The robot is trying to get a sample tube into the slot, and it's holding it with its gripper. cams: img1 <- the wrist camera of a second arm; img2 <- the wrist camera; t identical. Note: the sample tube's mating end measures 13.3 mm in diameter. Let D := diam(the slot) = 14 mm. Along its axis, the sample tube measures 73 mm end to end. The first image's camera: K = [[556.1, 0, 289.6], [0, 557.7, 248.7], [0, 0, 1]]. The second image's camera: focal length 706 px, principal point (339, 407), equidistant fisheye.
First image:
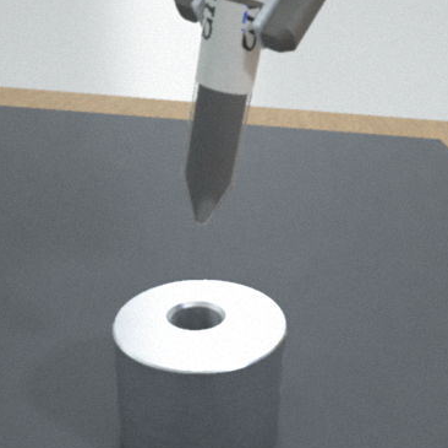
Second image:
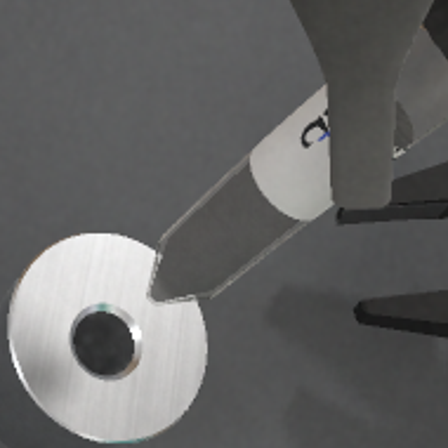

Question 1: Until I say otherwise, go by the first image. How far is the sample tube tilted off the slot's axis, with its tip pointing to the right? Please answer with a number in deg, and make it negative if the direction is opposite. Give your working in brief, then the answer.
Tip at (200, 222)
50 mm back along its center line: (235, 20)
If it were straight, that would be at (201, 12)
The difference has a component of 32.5 px to the right
At about 4.62 px/mm, that's 32.5 / 4.62 = 7.0 mm
Its tail end leans asin(7.0 / 50) = 8° that way, so its tip points to the left
Final answer: -8

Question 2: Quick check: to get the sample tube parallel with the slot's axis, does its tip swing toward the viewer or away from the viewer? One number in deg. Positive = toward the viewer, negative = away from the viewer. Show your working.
If it were straight, the sample tube would be seen about 68° from end-on
It's seen about 62° from end-on
Its tail end leans 68 - 62 = 6° toward the viewer, so its tip points away from the viewer
Final answer: 6

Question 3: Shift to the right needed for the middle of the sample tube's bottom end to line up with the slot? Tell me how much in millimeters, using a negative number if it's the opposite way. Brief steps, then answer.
Tip at (200, 222), slot at (196, 314)
Gap along the axis ≈ 26.4 mm
Pushed straight in, it lands at (199, 311)
Its miss has a component of 3.4 px to the right
Scale that way ≈ 3.67 px/mm
Offset = 3.4 / 3.67 = 0.9 mm
Final answer: -0.9

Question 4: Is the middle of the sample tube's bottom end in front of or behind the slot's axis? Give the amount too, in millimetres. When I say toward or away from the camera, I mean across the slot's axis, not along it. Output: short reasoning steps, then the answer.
The first image: tip at (200, 222), slot at (196, 314)
The second image: tip at (154, 297), slot at (106, 341)
Let g be the gap along the axis, d the offset away from the first image's camera, and s the offset to the right in the first image
s ≈ 0.9 mm
In the first image it looks 23.6 mm out along the axis: 0.86 g + 0.51 d = 23.6
In the second image it looks 11.2 mm out along the axis: 0.47 g - 0.82 d + 0.32 s = 11.2
Solving: g = 26.4 mm, d = 1.8 mm
Final answer: 1.8 mm behind
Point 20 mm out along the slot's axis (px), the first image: (196, 248)
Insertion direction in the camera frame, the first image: [-0.07, 0.91, 0.40]
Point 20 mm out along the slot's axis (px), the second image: (148, 311)
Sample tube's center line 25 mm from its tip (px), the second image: (239, 221)
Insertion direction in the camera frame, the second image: [-0.65, 0.19, 0.73]
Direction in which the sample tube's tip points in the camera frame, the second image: [-0.69, 0.35, 0.64]
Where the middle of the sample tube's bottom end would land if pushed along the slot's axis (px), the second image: (97, 338)

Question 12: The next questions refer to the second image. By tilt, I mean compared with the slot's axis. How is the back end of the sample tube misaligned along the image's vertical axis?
Tilted up

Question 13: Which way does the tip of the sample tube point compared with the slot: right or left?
Left

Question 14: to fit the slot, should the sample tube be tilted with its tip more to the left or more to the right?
right
